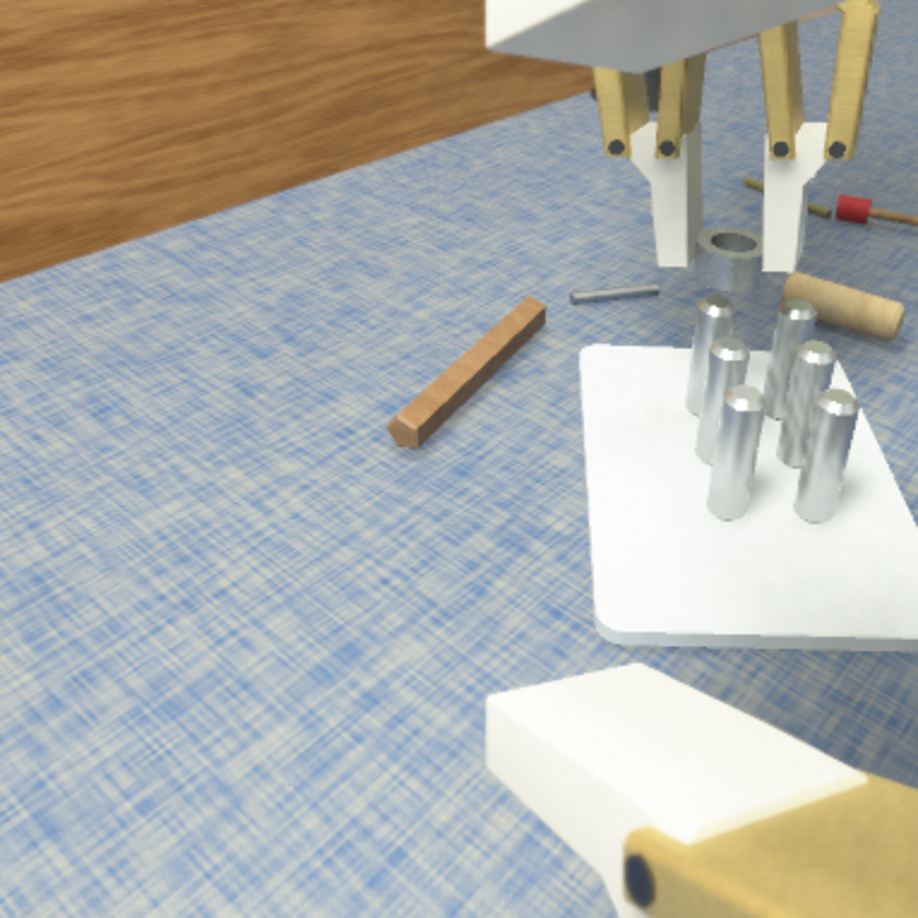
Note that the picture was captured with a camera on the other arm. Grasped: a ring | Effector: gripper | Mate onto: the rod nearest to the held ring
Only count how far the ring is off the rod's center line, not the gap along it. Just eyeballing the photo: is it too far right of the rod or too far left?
It's too far right.

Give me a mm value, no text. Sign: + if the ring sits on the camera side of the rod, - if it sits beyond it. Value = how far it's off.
-2.7
